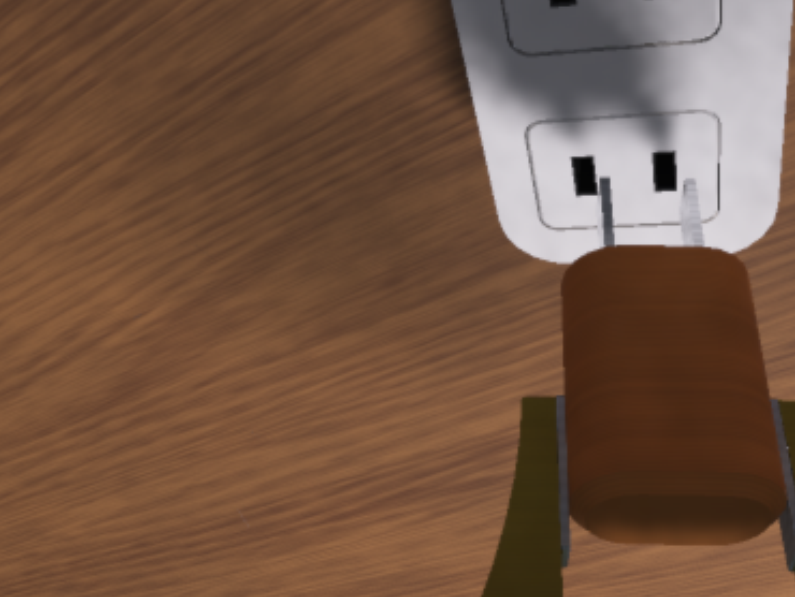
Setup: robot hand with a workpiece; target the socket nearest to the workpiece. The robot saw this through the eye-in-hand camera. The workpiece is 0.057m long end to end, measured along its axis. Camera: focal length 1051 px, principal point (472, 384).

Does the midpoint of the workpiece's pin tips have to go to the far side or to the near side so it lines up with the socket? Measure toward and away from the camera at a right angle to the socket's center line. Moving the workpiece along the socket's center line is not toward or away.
Far side

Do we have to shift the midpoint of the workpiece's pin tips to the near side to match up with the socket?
No

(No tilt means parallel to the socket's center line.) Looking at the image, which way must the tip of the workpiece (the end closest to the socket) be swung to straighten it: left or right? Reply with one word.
right

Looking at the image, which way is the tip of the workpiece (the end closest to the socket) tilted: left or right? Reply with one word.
left

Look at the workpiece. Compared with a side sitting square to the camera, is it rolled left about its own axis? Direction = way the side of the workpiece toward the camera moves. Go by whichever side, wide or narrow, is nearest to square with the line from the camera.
No

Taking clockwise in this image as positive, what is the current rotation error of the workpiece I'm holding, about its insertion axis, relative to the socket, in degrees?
+9.7°

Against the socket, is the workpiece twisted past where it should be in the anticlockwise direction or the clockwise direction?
clockwise
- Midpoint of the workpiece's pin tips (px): (644, 191)
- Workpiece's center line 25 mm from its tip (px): (657, 318)
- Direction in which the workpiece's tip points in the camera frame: [0.03, -0.80, 0.59]
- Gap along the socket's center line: 8.0 mm
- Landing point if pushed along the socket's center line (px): (645, 156)
